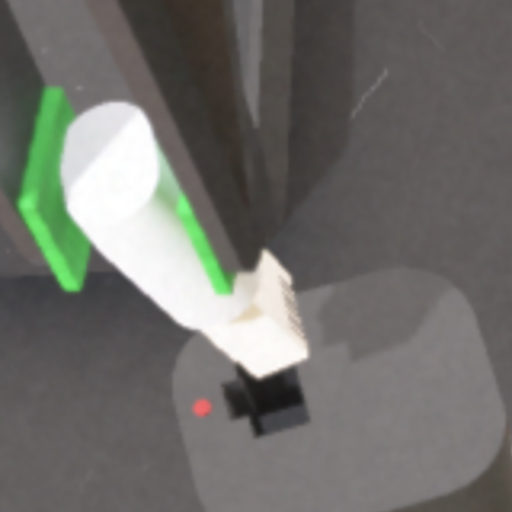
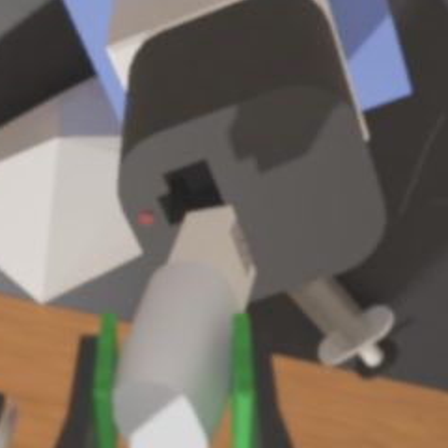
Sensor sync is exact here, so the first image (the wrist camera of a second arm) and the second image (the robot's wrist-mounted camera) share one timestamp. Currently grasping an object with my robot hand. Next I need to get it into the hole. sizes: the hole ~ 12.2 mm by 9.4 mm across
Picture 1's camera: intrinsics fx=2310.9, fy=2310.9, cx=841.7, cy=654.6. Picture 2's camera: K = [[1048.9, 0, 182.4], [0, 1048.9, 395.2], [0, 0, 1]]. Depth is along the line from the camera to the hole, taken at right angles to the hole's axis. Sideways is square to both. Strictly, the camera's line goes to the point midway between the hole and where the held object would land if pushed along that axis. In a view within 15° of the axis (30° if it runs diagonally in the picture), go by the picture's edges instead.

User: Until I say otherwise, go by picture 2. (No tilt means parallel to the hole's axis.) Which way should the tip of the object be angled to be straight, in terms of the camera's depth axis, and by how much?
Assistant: Away from the camera, 4°
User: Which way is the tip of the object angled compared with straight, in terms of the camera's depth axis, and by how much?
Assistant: Toward the camera, 4°
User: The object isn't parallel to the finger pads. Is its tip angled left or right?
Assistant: right
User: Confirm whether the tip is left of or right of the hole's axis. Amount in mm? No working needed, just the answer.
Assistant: right, 3 mm
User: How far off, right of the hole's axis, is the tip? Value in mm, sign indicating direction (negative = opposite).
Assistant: +3
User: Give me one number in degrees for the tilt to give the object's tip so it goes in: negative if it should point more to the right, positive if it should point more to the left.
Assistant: +14°
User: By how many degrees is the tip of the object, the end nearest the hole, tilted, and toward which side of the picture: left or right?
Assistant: 14° to the right
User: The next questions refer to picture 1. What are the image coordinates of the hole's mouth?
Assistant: [271, 389]
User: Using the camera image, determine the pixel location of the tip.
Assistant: [274, 326]
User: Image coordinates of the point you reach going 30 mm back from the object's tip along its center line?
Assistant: [143, 198]
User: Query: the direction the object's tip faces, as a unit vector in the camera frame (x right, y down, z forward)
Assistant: [0.24, 0.32, 0.92]
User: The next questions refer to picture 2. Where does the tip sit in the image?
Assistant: [222, 242]
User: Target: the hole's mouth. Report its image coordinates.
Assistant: [198, 199]
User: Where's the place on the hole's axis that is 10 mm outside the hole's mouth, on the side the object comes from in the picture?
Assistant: [198, 233]
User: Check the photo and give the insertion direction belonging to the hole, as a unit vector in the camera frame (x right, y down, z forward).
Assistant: [0.00, -0.64, 0.77]
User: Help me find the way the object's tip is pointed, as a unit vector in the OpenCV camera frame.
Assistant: [0.23, -0.69, 0.69]
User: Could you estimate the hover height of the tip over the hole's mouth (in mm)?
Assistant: 14 mm
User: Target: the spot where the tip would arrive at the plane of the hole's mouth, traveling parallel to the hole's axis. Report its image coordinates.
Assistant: [219, 195]
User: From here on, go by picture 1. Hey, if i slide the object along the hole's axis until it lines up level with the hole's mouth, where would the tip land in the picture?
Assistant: [299, 384]
